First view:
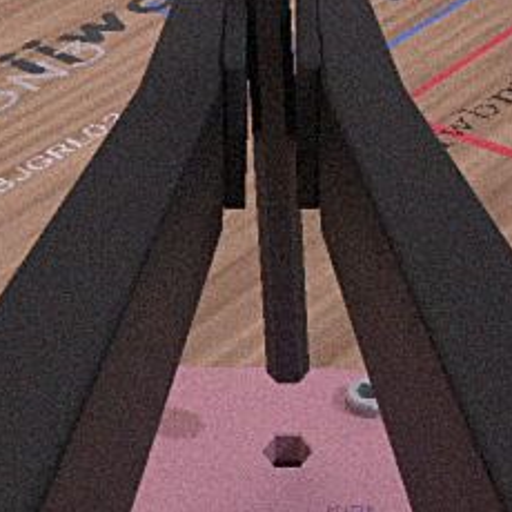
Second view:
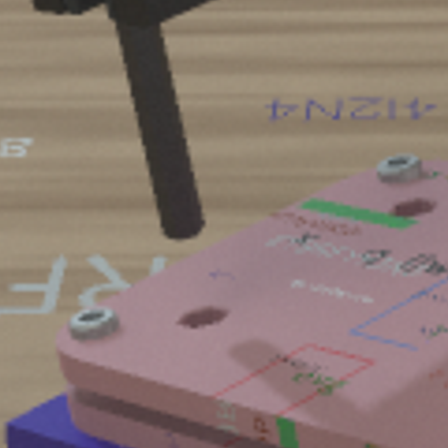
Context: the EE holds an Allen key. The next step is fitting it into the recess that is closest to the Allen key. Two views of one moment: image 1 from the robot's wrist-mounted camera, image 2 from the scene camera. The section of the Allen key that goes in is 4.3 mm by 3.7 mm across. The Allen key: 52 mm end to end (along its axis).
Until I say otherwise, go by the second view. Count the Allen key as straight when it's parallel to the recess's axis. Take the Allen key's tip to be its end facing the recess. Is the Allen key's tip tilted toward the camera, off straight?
No.
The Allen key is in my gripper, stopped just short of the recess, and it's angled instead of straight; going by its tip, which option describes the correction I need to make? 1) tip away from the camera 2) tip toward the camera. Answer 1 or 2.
2
